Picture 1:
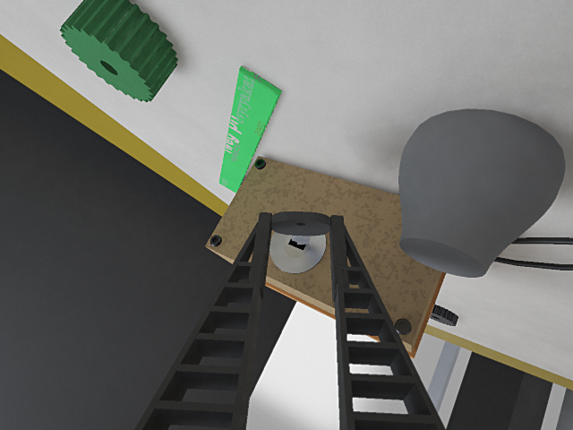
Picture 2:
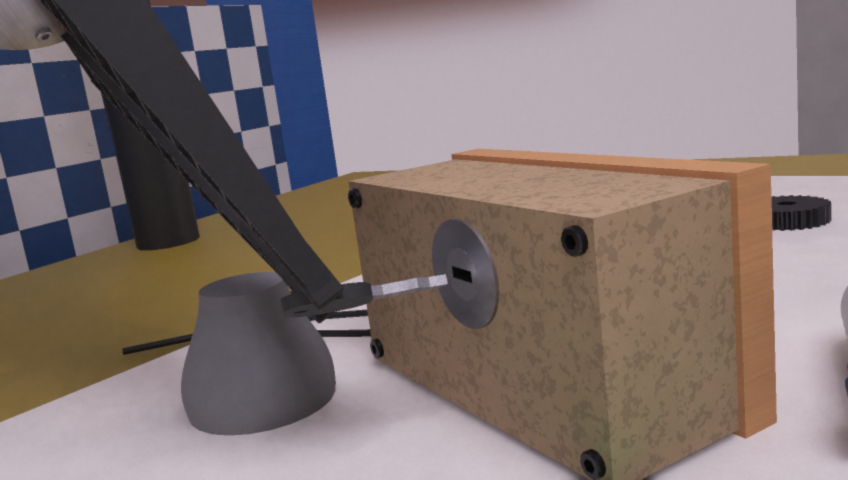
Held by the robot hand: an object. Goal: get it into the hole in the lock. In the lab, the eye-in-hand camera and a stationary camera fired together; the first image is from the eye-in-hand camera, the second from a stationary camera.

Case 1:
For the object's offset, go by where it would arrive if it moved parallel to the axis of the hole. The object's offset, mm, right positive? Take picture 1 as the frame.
2.8 mm

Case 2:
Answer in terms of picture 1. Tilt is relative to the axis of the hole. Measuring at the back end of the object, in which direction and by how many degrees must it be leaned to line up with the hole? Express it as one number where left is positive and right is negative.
+17°

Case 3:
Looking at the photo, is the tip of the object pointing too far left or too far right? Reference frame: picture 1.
It's pointing too far left.

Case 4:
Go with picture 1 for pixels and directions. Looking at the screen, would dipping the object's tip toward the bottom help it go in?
Yes

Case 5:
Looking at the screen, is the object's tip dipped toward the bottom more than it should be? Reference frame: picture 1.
No

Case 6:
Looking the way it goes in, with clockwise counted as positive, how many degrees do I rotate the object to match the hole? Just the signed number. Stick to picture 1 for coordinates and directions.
+24

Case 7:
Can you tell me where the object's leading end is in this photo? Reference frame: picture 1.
[300, 241]

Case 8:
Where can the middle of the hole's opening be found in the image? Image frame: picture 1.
[297, 244]

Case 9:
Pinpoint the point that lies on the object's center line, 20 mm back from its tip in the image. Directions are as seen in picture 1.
[300, 232]

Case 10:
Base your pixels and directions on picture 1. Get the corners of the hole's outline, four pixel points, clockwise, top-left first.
[290, 238], [306, 244], [303, 250], [288, 244]

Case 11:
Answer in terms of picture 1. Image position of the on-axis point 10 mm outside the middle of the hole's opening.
[291, 237]

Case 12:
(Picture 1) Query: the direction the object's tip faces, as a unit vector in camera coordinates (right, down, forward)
[0.02, 0.28, 0.96]

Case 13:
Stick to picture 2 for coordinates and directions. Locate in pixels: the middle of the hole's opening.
[462, 274]

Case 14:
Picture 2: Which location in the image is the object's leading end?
[445, 279]

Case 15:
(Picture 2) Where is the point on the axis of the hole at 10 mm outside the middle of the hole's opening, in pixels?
[431, 283]

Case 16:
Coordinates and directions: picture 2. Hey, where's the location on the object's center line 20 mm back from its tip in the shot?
[374, 292]

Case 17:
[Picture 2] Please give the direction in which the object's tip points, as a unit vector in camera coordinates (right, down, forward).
[0.97, -0.16, 0.17]

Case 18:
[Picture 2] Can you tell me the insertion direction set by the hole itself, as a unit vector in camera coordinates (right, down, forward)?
[0.85, -0.22, 0.48]

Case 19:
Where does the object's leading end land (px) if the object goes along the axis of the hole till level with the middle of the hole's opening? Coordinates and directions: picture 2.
[457, 276]

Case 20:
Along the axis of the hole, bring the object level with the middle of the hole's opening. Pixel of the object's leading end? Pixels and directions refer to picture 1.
[302, 244]
